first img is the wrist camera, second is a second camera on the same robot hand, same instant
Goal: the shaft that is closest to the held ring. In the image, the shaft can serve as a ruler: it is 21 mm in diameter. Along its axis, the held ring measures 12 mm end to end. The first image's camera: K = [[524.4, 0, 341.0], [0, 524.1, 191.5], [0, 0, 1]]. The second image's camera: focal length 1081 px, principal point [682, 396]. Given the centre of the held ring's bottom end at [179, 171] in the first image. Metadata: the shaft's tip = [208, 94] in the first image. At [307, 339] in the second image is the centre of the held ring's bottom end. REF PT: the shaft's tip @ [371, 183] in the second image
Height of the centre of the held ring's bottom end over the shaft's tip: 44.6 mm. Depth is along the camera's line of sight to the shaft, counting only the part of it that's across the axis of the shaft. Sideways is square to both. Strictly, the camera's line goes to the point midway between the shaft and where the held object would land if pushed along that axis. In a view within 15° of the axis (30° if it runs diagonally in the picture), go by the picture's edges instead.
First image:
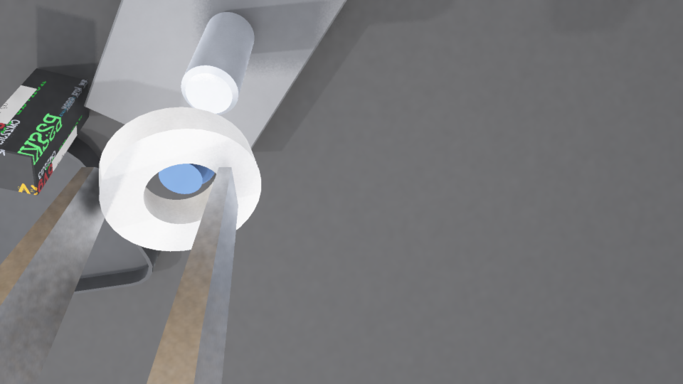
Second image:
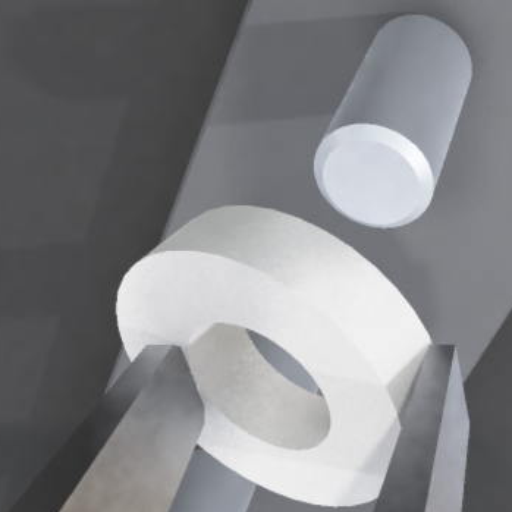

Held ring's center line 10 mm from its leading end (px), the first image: [184, 191]
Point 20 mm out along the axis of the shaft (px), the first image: [197, 124]
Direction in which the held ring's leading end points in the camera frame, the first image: [-0.34, -0.62, 0.71]
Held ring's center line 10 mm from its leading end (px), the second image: [266, 382]
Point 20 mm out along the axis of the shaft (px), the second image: [345, 246]
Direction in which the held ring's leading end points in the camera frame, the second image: [0.34, -0.62, 0.70]
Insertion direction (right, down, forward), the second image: [0.00, -0.66, 0.75]
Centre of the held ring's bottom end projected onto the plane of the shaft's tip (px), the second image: [373, 182]
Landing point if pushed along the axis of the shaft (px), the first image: [208, 94]
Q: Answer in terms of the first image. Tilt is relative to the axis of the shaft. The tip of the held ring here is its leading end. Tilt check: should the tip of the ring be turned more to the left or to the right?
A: right
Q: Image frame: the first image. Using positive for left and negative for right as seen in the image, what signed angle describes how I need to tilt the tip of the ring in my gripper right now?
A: -18°
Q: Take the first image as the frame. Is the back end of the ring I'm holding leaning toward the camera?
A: Yes.
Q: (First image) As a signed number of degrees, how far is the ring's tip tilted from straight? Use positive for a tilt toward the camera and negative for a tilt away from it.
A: -9°
